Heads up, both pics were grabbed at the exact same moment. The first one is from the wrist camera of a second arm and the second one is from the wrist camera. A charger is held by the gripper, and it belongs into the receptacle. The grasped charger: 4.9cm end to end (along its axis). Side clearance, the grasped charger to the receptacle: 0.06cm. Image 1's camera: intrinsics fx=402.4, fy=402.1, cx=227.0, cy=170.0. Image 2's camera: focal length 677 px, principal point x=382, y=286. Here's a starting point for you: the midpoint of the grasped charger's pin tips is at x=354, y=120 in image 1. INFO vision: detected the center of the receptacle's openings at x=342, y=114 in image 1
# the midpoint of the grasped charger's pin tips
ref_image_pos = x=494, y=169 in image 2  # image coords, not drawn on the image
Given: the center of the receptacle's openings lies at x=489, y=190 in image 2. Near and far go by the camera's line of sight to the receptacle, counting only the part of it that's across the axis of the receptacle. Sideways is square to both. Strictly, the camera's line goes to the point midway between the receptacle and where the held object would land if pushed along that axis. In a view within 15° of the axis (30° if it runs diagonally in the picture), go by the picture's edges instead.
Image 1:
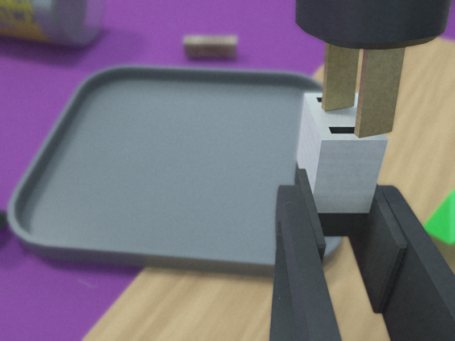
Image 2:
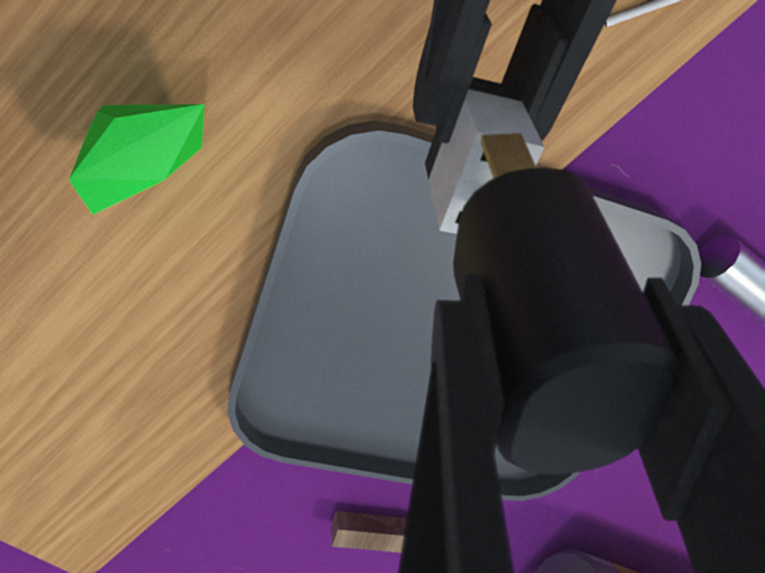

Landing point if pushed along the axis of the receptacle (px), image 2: x=493, y=167
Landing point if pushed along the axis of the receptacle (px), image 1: x=353, y=125
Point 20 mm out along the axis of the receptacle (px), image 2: x=515, y=263
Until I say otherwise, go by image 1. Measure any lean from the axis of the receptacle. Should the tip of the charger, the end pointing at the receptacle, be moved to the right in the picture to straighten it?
No
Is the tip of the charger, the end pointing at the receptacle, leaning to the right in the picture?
Yes
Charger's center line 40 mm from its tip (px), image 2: x=566, y=362
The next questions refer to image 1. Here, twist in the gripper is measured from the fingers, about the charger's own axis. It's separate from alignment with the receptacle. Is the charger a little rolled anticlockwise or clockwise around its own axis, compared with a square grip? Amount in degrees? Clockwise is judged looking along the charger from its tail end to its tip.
Clockwise, 1 degree
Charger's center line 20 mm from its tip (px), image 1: x=366, y=4
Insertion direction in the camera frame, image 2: [-0.06, -0.65, 0.76]
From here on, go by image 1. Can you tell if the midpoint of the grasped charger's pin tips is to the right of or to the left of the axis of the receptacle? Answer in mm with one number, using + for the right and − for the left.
+2.4
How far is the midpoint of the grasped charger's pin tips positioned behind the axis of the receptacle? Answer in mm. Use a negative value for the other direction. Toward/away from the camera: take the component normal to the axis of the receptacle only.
-3.8
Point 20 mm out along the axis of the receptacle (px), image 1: x=362, y=5
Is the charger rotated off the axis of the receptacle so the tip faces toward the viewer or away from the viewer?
Toward
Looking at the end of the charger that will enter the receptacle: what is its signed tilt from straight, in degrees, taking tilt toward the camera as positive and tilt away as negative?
3°
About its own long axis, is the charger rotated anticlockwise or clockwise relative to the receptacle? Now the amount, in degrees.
Anticlockwise, 14 degrees
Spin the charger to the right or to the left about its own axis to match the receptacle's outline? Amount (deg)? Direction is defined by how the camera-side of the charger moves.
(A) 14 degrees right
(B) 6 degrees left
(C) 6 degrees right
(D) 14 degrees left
D
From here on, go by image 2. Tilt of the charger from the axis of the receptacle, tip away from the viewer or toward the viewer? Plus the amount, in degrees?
Toward, 6 degrees
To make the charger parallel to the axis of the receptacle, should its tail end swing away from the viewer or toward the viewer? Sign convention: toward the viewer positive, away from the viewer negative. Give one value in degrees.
+6
